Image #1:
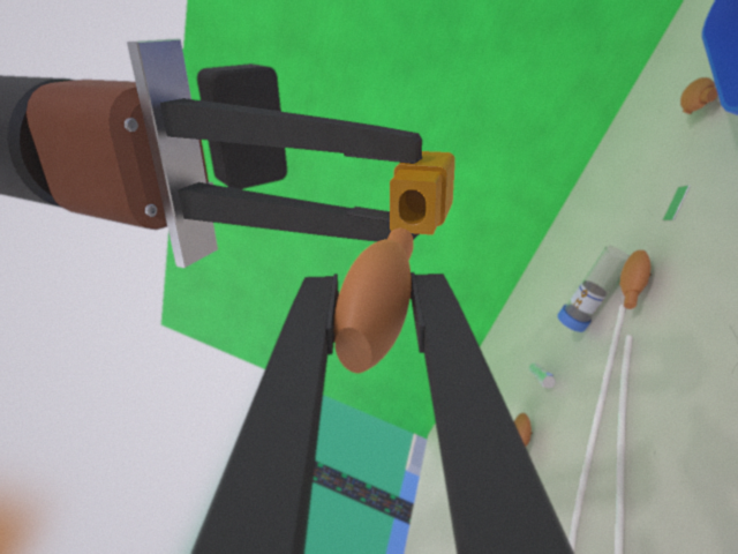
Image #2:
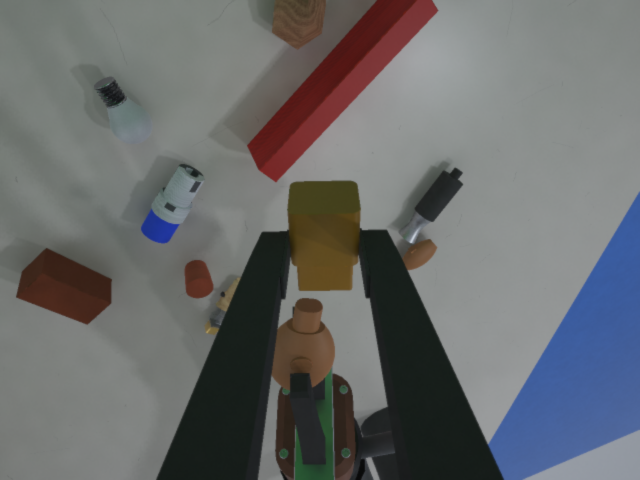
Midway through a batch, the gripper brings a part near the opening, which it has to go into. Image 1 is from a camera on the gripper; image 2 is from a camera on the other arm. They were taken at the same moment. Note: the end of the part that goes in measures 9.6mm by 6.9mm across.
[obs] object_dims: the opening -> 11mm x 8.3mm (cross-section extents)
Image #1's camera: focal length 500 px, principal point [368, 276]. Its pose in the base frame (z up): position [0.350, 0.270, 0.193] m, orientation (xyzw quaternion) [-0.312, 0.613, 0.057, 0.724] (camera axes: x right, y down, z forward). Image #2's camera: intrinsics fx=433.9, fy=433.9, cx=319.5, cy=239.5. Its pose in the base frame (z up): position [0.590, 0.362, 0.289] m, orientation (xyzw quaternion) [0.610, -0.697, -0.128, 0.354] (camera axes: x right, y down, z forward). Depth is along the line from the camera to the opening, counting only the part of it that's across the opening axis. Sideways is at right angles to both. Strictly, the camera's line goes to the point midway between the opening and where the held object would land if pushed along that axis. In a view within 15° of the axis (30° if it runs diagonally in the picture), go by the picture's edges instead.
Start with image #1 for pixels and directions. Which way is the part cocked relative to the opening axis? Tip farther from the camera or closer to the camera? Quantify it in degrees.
8 deg closer

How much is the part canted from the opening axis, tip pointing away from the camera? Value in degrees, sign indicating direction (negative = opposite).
-8

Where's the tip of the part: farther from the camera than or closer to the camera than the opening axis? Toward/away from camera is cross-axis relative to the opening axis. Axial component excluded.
Farther

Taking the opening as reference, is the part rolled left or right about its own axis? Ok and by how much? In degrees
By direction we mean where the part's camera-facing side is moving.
1 deg right

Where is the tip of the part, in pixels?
[401, 242]

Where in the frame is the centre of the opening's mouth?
[412, 207]

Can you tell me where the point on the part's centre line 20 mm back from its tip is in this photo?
[383, 283]

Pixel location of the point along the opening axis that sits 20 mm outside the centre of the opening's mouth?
[396, 232]

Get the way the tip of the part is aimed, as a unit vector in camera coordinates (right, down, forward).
[0.28, -0.58, 0.76]

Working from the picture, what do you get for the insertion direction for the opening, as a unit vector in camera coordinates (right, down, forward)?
[0.28, -0.45, 0.85]

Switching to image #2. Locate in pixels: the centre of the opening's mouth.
[325, 275]

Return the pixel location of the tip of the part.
[309, 305]

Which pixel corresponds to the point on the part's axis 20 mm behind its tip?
[302, 342]

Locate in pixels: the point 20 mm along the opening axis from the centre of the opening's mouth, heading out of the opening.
[325, 317]

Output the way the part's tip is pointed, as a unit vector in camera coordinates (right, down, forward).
[0.14, -0.78, -0.60]

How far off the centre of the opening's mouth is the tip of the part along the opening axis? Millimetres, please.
13.6 mm

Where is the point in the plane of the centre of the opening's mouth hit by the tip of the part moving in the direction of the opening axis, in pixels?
[307, 275]

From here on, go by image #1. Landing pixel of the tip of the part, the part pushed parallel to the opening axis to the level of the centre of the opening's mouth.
[411, 224]
